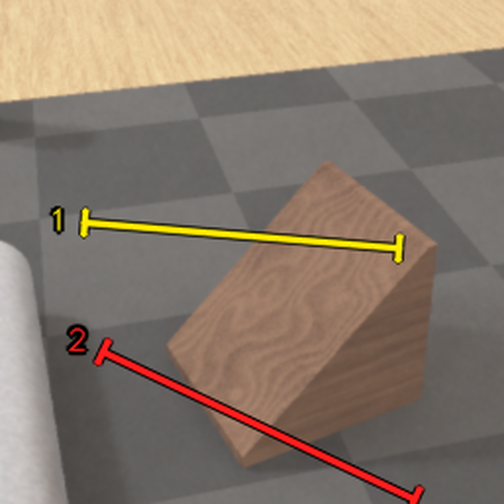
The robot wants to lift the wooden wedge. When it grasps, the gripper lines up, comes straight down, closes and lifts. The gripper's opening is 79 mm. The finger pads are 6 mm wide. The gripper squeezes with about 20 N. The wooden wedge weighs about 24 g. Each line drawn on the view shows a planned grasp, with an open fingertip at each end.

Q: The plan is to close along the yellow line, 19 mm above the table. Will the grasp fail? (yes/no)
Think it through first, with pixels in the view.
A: Open fingertips: (84, 222) and (399, 248)
Way in: clear.
The fingers overlap it by 21 mm from their tips.
They only catch its edge, so the first finger pushes it aside.
Answer: yes
